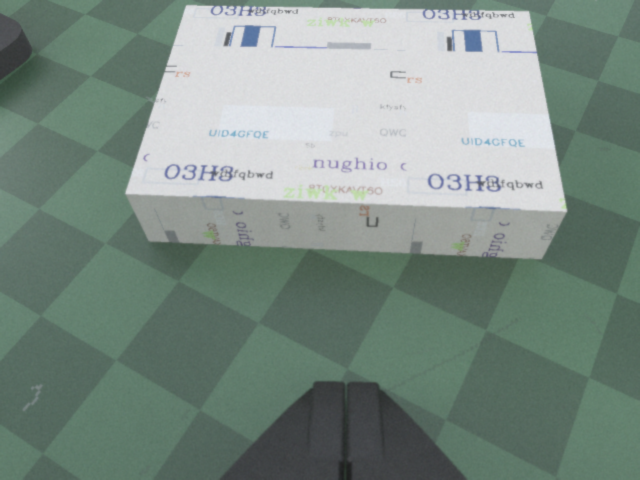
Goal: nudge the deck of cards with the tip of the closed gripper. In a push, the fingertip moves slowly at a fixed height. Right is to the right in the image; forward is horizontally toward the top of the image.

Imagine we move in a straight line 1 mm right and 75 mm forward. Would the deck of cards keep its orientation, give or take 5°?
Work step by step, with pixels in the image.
The push goes from (346, 395) to (342, 133).
In the image, it goes mostly up.
The center of mass is at (347, 120). Projected to the push's height, it's at (347, 133).
The push's line passes through the center of mass.
Pushing up, through the center of mass, slides it with almost no turn.
Answer: Yes
